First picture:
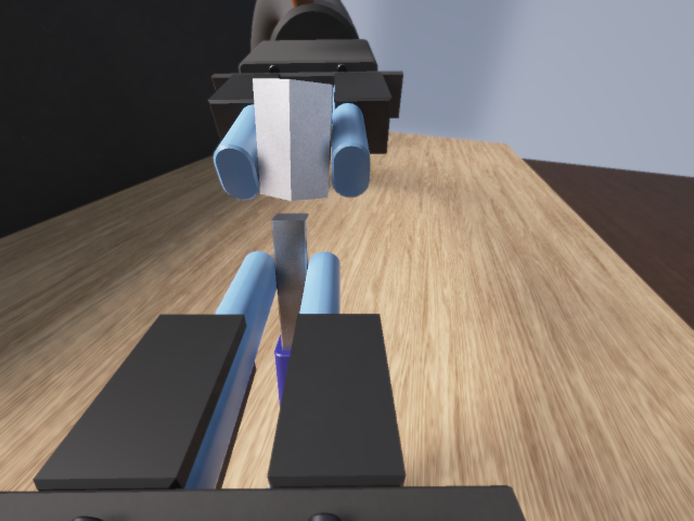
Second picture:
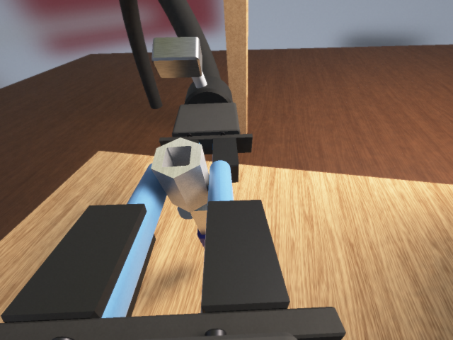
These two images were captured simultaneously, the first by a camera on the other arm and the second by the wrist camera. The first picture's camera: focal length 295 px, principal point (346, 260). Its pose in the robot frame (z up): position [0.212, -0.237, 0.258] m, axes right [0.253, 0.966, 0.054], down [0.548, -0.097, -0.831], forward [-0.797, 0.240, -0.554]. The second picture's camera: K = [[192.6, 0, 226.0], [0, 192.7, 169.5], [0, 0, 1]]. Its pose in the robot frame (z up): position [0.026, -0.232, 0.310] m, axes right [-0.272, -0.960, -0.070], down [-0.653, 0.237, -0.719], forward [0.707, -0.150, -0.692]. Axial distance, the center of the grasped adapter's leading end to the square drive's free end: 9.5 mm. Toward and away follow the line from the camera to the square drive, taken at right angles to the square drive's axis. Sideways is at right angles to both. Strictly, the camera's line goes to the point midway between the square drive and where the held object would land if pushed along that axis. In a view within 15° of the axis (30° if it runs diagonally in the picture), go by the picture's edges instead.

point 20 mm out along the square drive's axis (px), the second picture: (194, 187)
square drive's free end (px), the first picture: (290, 216)
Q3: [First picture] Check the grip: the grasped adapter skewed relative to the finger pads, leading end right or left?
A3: left
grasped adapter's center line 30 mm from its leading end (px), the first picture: (295, 99)
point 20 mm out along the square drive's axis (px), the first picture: (287, 161)
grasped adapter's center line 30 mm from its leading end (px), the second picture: (179, 161)
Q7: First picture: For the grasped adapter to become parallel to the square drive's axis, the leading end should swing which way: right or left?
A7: right
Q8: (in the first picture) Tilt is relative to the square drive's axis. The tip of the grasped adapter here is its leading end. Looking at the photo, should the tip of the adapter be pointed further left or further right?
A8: It should be pointed further right.
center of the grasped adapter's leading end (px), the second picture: (192, 193)
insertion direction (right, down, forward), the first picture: [-0.01, 0.93, 0.36]
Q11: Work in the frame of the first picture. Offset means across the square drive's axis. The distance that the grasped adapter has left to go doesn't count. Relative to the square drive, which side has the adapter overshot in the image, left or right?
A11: Right
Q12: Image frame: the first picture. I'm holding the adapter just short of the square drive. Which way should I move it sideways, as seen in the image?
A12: Left.
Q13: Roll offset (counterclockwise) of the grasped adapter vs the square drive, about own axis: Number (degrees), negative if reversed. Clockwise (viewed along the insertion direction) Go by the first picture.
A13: 0
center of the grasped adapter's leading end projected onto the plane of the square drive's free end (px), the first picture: (298, 217)
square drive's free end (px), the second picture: (199, 201)
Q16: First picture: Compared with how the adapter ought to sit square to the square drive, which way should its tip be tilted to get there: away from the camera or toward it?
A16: Toward it
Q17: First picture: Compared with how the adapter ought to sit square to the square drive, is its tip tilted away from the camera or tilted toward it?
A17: Away from the camera
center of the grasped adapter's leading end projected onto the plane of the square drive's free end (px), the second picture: (194, 199)
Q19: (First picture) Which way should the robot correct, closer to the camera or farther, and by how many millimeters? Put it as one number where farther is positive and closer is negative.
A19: +2 mm
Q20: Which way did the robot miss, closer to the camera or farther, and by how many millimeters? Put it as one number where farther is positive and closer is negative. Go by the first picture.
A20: -2 mm
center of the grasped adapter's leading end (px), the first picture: (296, 192)
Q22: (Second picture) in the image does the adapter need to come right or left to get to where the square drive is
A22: right
